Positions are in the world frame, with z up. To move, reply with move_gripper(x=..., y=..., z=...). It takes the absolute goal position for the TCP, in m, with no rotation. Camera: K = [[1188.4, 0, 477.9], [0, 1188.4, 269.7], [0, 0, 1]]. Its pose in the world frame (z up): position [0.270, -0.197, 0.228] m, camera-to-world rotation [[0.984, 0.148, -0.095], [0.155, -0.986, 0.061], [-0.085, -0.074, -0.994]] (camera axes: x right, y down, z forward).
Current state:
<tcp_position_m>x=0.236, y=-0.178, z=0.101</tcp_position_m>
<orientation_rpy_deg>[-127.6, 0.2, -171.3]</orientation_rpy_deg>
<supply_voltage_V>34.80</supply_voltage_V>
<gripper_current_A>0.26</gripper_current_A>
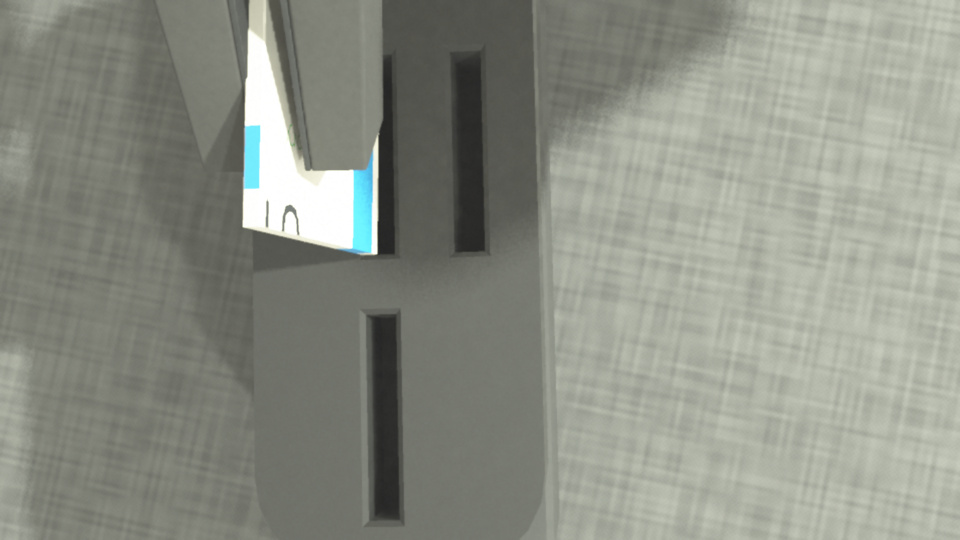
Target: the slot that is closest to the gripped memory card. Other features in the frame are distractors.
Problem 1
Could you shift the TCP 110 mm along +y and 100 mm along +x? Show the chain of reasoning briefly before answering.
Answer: Now at x=0.236, y=-0.178, z=0.101
Move by x=0.100, y=0.110, z=0.000
x: 0.236 + 0.100 = 0.336
y: -0.178 + 0.110 = -0.068
z: 0.101 + 0.000 = 0.101
=> move_gripper(x=0.336, y=-0.068, z=0.101)
